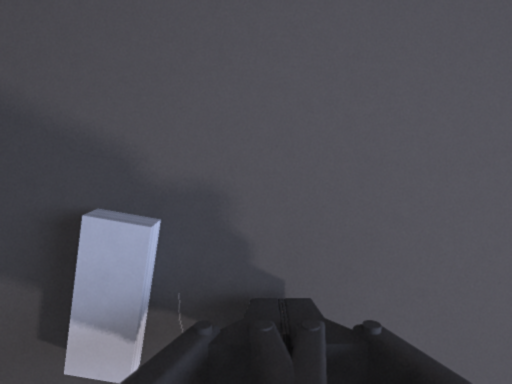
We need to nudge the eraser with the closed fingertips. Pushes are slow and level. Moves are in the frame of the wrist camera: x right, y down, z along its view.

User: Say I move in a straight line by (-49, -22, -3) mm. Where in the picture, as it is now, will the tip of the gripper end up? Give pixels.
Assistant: (121, 257)

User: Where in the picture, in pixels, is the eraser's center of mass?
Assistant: (113, 295)

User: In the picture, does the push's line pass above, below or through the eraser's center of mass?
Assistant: Above it

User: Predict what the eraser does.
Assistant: It slides, and turns counterclockwise by about 20° (seen from above).

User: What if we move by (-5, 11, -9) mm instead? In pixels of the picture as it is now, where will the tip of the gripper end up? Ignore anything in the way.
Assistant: (267, 374)

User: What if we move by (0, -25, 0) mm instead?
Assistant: (281, 246)
